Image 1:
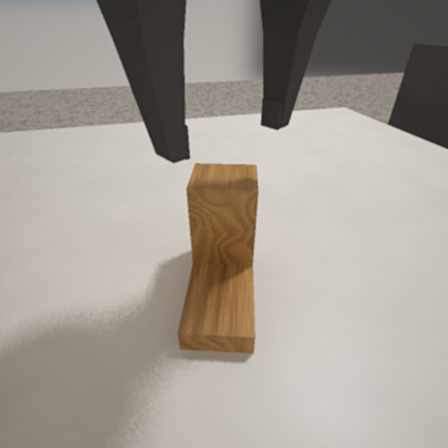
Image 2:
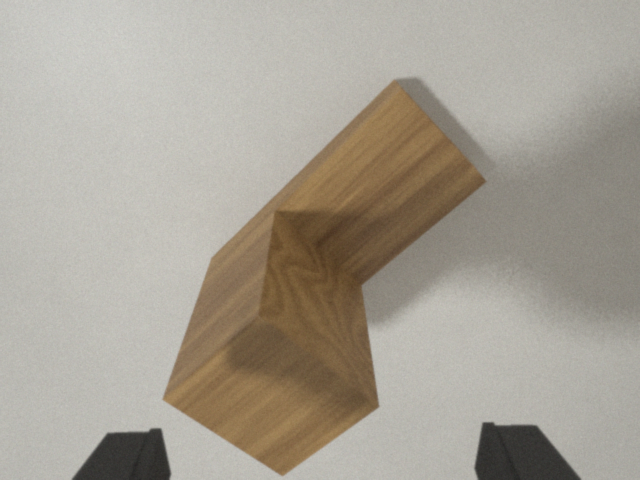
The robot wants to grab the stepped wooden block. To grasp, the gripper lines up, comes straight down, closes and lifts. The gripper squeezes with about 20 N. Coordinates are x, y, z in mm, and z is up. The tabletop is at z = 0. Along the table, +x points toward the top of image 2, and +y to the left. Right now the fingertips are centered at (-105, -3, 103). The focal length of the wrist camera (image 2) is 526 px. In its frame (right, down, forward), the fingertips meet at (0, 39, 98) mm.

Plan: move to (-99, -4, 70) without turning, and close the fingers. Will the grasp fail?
Yes.
